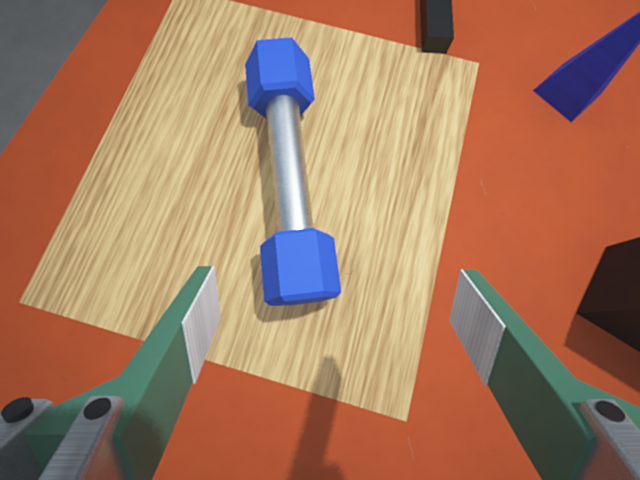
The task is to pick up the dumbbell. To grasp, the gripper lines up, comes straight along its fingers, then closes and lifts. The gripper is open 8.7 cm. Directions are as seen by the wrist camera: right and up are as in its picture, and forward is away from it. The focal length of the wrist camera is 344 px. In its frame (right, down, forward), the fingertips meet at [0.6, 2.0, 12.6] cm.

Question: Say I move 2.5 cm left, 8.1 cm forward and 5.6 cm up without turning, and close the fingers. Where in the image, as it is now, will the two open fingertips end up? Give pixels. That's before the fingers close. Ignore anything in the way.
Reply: [217, 178] and [361, 181]

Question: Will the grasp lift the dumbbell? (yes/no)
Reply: no
